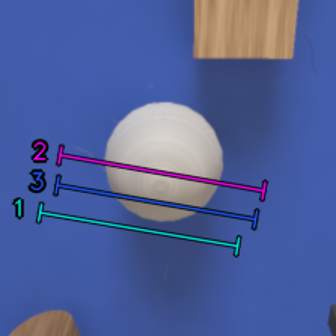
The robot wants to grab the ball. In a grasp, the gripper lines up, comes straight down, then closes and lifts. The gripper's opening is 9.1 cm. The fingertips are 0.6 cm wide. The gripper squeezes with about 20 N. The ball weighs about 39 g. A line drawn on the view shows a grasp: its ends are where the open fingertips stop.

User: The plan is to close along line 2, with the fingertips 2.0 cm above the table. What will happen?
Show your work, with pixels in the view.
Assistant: Open fingertips: (60, 155) and (263, 190)
Way in: clear.
The fingers overlap it by 2.9 cm from their tips.
Width at the pads: 4.9 cm
Once gripped, the pads press on it about 10° from head-on.
Weight: about 39 g
Center of mass: (163, 162), 0.7 cm horizontally from the middle of where it's gripped
The pads can hold that.
Answer: It's held firmly, and lifts cleanly.
